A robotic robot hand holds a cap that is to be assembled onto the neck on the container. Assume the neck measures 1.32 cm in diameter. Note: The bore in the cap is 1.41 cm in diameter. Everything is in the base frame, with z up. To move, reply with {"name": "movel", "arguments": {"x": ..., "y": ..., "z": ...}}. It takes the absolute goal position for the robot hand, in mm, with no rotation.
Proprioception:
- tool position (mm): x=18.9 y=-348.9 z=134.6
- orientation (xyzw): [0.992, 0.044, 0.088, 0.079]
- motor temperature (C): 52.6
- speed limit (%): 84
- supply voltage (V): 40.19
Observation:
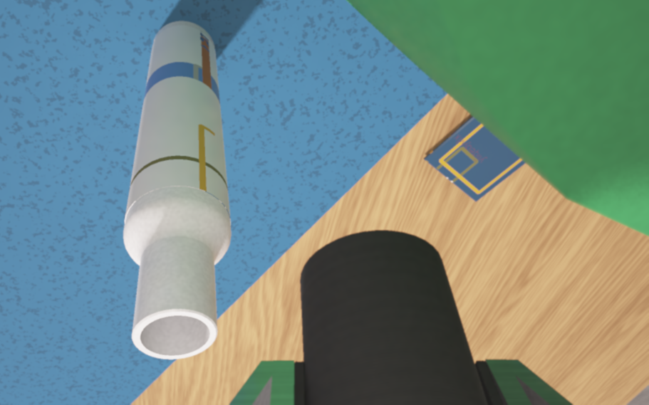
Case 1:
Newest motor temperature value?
52.6 C
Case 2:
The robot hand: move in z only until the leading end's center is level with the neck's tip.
{"name": "movel", "arguments": {"x": 18.9, "y": -348.9, "z": 124.8}}
